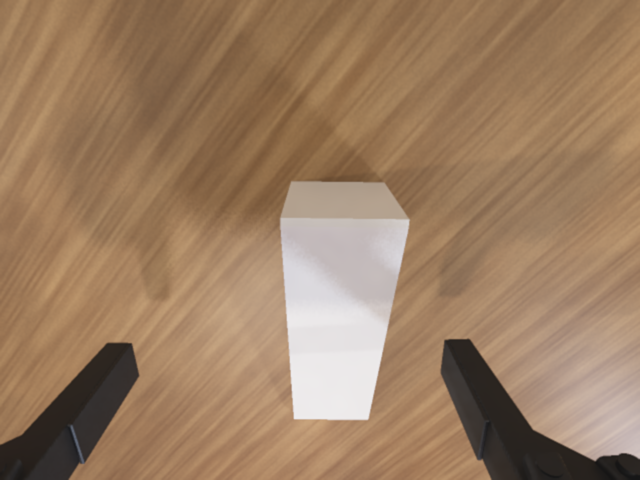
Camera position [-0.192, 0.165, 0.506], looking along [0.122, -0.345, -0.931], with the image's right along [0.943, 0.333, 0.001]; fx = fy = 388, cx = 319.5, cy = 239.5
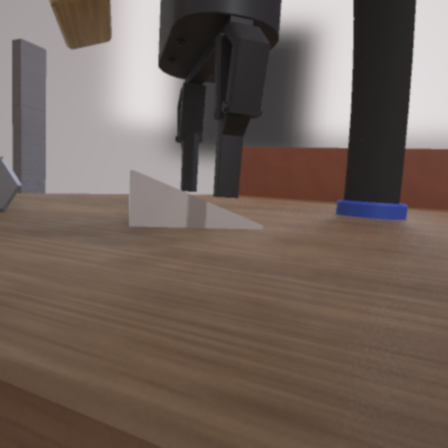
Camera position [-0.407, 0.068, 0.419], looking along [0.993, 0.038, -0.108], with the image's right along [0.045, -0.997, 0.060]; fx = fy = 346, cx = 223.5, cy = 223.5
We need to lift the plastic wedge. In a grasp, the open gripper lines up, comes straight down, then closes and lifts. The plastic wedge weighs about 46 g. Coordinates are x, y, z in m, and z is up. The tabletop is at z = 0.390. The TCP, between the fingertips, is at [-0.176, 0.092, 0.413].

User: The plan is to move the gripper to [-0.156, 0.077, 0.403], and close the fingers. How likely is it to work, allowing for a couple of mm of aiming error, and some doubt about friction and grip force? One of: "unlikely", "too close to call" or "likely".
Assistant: too close to call

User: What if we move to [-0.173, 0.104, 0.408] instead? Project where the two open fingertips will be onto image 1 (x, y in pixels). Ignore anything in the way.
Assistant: [159, 320] and [462, 317]

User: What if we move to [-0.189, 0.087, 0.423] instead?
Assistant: [67, 385] and [400, 381]
